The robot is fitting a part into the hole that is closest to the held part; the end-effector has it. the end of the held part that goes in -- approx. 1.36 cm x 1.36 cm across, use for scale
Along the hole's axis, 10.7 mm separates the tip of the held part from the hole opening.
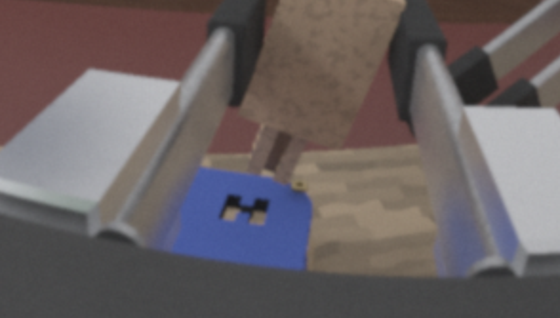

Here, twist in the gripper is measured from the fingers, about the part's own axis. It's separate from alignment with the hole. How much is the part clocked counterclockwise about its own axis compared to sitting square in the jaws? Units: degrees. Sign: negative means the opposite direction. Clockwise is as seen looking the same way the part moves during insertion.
0

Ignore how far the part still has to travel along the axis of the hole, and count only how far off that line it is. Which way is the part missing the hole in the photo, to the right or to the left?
It's missing it to the right.

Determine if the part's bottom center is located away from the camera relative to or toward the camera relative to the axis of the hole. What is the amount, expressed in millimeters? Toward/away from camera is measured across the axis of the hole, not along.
away, 8.7 mm

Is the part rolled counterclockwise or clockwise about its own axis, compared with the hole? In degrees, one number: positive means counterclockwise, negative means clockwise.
2

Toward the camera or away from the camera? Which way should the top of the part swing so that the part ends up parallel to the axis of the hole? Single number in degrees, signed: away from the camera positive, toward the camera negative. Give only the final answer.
3

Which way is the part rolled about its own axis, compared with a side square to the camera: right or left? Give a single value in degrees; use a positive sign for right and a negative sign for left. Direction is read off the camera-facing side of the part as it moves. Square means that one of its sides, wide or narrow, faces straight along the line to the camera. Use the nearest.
6
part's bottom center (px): (268, 167)
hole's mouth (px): (244, 208)
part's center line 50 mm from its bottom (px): (326, 30)
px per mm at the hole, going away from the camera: 1.8
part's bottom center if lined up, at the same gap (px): (246, 181)
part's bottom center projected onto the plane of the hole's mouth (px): (267, 194)
